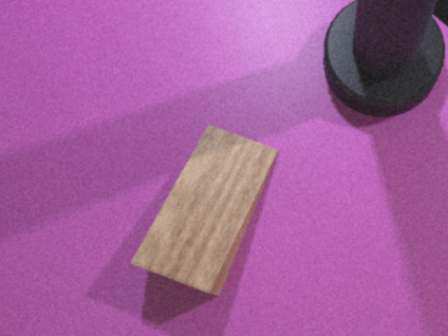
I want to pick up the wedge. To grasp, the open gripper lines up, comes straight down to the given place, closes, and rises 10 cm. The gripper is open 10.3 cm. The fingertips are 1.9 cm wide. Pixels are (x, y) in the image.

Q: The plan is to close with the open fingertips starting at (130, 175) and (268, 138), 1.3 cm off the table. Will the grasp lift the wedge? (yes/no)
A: no
